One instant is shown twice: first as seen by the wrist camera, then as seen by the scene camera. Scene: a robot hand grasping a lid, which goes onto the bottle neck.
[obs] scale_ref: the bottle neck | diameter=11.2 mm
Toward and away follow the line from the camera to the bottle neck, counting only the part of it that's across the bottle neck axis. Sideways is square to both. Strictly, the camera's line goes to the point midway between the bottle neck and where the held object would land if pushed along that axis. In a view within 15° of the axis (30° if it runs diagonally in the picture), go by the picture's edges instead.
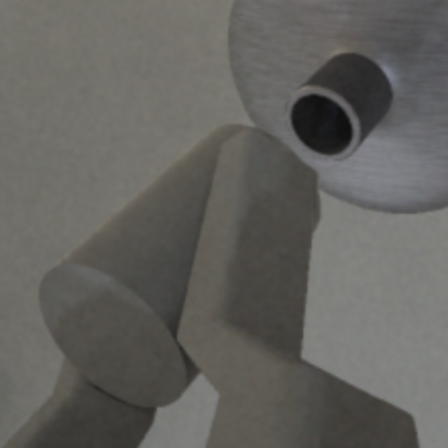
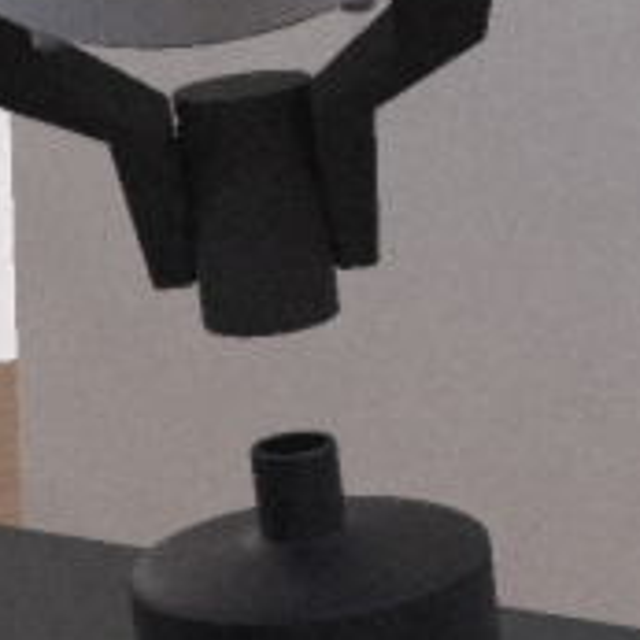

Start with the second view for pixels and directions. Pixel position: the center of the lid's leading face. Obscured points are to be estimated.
[271, 318]
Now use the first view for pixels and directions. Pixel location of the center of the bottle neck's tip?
[321, 125]
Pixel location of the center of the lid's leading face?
[256, 187]
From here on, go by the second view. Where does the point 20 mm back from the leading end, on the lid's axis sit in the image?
[251, 165]
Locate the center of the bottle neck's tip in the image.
[292, 443]
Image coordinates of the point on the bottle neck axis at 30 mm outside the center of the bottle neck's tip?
[263, 217]
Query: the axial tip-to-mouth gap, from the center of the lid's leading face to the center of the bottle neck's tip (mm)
16.7
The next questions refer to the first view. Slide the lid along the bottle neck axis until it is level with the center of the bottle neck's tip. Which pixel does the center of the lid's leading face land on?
[316, 125]
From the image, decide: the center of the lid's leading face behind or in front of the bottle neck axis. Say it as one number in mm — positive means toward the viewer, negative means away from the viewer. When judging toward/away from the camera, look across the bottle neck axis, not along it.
-0.6
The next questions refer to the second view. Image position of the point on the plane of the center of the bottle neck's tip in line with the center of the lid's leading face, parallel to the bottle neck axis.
[288, 443]
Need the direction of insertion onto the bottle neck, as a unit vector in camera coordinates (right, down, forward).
[0.15, 0.96, 0.25]
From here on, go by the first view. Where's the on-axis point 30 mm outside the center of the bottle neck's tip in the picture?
[203, 248]
